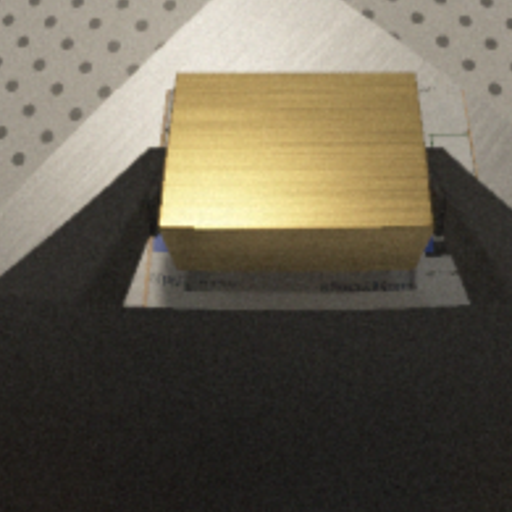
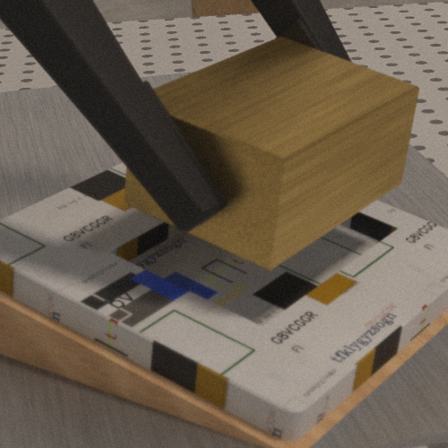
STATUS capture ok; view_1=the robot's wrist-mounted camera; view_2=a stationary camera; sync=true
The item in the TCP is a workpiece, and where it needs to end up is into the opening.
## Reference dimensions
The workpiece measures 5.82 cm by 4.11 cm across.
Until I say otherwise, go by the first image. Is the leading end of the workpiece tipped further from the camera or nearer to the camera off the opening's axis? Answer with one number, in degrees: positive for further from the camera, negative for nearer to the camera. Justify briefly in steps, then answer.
Leading end at [295, 197]
20 mm back along its center line: [296, 160]
If it were straight, that would be at [296, 160]
The difference has a component of 0.2 px further from the camera
At about 3.78 px/mm, that's 0.2 / 3.78 = 0.1 mm
Its back end leans asin(0.1 / 20) = 0° that way
=> 0
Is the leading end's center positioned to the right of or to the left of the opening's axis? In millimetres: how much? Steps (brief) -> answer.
Leading end at [295, 197], opening at [300, 216]
Gap along the axis ≈ 12.1 mm
Pushed straight in, it lands at [295, 216]
Its miss has a component of 4.5 px to the left
Scale that way ≈ 3.67 px/mm
Offset = 4.5 / 3.67 = 1.2 mm
=> 1.2 mm left
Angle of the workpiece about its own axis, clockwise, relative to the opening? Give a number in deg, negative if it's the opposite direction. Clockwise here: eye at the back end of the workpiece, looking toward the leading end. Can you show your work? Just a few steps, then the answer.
Across its leading end, its midline runs from [185, 196] to [405, 196]
Matched to the opening, that would run from [185, 196] to [405, 196]
So it's rolled about 0°
=> 0
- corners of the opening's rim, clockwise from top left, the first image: [195, 146], [404, 146], [417, 290], [183, 290]
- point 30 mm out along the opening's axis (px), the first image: [301, 164]
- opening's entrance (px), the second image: [260, 239]
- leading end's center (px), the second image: [268, 194]
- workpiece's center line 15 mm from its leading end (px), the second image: [276, 138]
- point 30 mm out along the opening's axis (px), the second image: [274, 128]
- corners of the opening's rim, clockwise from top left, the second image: [109, 252], [259, 169], [398, 228], [262, 326]
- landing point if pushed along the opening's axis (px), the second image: [263, 237]
